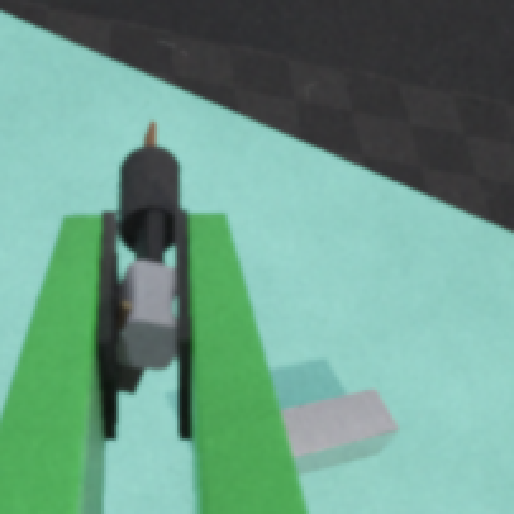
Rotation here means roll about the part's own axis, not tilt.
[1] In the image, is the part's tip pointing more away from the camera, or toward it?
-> Away
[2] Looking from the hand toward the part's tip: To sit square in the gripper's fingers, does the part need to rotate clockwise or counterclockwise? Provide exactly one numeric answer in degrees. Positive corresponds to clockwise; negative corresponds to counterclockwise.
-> -17.5
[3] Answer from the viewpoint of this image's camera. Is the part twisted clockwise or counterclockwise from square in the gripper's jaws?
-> Clockwise
